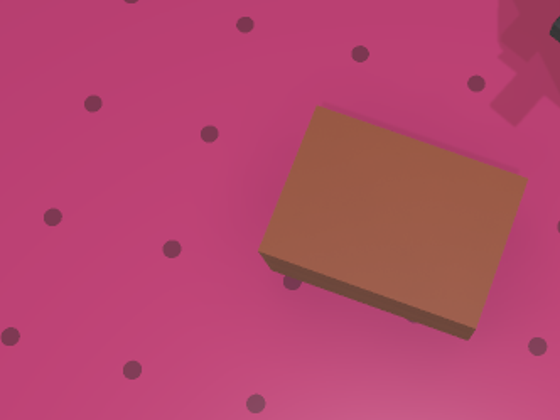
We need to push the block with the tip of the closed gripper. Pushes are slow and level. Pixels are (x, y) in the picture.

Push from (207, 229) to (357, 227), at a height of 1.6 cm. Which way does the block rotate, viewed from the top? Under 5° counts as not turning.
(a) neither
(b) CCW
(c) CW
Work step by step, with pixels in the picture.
In the picture, it goes mostly right.
The center of mass is at (394, 226).
The push's line passes through the center of mass.
Pushing right, through the center of mass, slides it with almost no turn.
Answer: a
